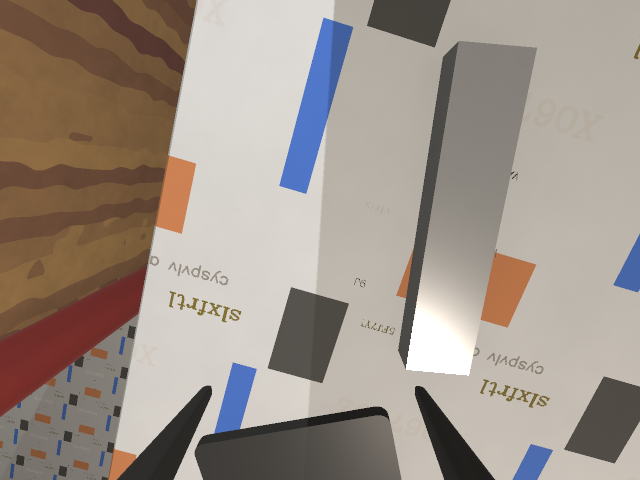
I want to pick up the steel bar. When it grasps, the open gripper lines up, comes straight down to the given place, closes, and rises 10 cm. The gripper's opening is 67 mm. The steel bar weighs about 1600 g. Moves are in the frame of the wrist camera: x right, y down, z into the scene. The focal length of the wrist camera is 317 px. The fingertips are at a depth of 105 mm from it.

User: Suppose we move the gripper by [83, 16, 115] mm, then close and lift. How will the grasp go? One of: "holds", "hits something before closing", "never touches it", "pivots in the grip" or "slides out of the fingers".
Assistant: pivots in the grip

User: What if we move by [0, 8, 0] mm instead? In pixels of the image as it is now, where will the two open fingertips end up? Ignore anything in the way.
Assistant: [211, 412] and [414, 413]
